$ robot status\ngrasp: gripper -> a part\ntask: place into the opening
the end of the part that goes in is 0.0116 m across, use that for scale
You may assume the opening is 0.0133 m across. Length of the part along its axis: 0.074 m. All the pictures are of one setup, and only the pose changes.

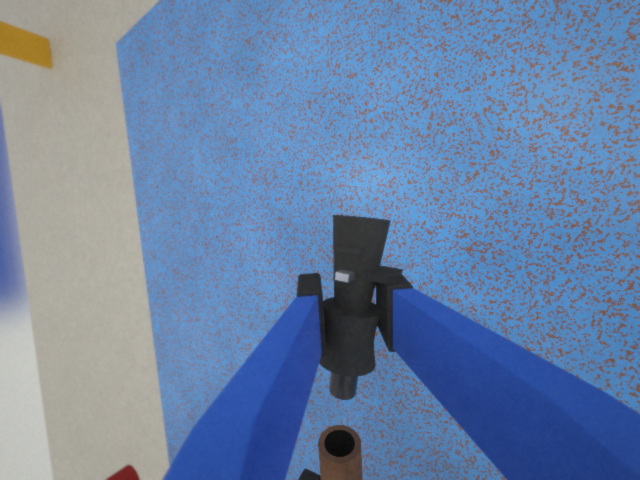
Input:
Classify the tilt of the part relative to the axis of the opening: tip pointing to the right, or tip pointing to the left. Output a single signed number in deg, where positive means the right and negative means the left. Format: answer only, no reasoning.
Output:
-9

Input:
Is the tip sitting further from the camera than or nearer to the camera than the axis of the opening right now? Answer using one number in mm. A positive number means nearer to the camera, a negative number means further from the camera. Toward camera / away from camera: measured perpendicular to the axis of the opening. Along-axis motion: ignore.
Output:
-3.4

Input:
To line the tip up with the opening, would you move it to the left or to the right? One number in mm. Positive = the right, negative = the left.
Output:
-2.5
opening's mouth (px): (339, 442)
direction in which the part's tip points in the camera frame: [-0.09, 0.99, 0.12]

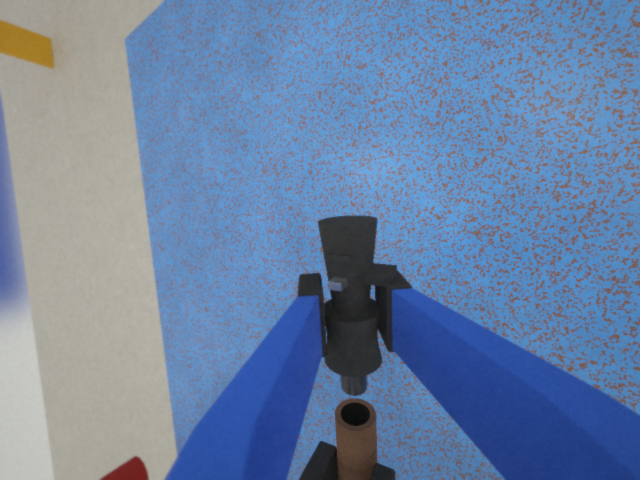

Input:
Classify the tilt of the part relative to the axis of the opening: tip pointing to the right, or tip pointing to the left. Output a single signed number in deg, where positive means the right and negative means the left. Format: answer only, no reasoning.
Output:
0

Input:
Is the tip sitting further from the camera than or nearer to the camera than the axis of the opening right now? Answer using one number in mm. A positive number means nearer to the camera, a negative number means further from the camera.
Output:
0.0

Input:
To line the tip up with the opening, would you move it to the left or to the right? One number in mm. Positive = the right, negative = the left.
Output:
0.0
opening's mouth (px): (355, 413)
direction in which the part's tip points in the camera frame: [0.06, 0.97, 0.23]

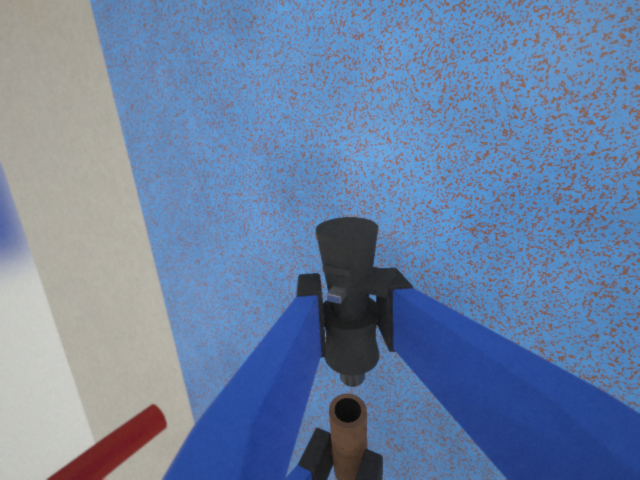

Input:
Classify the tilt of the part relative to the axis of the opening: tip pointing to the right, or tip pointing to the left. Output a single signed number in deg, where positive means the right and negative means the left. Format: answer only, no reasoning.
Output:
0

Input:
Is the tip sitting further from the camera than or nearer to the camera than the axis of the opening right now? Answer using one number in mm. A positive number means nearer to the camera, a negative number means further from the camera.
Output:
-0.3

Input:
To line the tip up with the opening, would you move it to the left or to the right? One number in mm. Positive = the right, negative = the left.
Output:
-2.9
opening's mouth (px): (347, 409)
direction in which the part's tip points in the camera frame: [0.07, 0.91, 0.40]

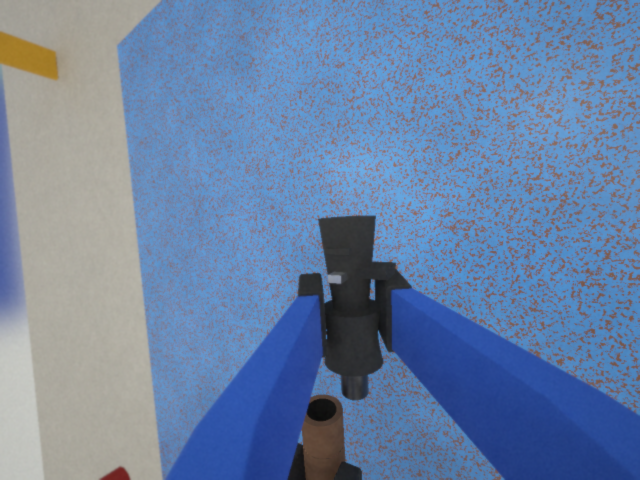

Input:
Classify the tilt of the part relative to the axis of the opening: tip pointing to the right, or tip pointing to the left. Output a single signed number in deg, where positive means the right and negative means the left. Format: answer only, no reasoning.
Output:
0

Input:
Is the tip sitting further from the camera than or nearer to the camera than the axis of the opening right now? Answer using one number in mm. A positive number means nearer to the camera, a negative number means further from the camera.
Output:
1.0

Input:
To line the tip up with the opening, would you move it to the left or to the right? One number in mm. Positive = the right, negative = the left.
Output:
-14.8
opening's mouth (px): (321, 409)
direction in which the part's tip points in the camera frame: [0.06, 0.99, 0.11]

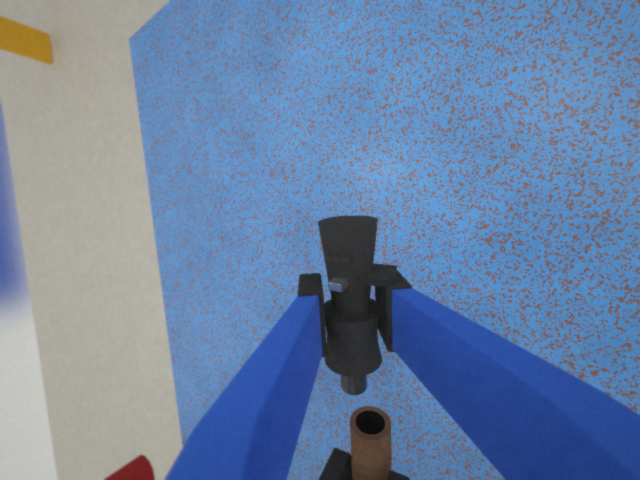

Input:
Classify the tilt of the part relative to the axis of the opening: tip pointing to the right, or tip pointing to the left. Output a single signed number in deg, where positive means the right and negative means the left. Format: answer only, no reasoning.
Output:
0

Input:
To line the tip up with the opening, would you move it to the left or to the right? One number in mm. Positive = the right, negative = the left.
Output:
6.7
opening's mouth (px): (370, 421)
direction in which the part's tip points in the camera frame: [0.06, 0.97, 0.24]

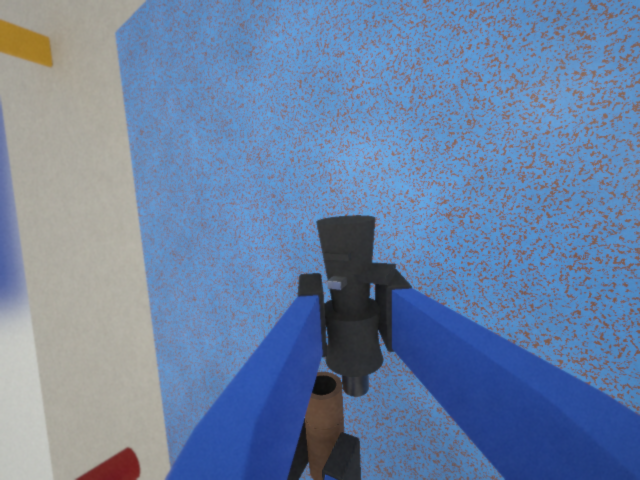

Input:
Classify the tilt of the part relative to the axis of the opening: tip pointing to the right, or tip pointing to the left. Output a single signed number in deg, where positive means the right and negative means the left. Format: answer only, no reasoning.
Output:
1

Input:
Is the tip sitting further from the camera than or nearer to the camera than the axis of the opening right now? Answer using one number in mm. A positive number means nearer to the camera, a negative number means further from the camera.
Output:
7.3

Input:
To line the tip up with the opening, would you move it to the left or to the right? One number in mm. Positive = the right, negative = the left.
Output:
-15.1
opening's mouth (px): (322, 384)
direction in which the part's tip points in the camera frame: [0.08, 0.98, 0.20]

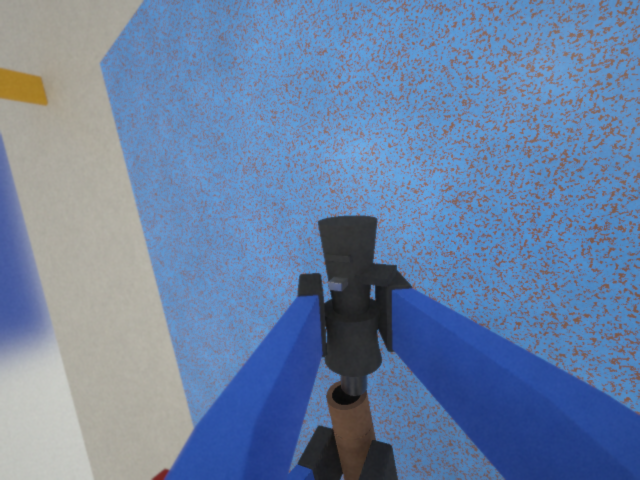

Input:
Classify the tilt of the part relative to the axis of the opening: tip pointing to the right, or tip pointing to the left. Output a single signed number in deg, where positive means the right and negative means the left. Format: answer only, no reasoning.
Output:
-8

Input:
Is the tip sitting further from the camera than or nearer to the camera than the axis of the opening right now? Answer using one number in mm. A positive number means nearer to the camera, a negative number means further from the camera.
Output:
2.1

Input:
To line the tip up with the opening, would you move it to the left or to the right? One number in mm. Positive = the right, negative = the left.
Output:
-4.0
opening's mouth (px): (346, 393)
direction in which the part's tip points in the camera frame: [0.06, 0.97, 0.23]

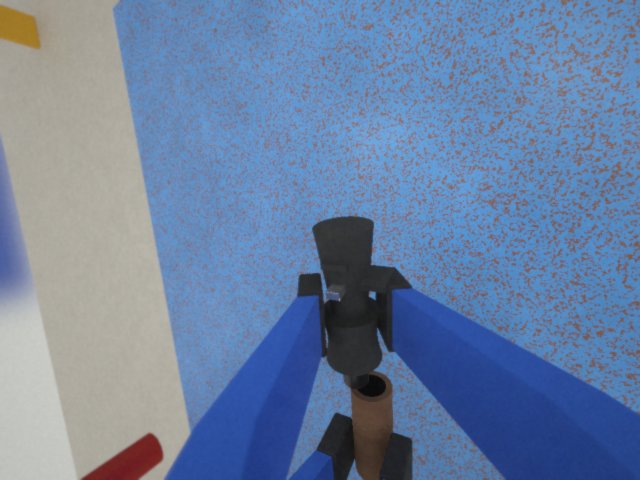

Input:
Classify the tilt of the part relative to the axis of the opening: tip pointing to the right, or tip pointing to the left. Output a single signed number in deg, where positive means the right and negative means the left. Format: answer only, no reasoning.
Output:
1

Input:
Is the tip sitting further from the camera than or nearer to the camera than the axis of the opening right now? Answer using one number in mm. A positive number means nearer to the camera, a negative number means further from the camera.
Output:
-2.6

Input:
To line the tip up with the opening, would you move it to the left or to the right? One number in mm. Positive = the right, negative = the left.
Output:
6.5
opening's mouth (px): (370, 385)
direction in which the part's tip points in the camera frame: [0.11, 0.93, 0.35]
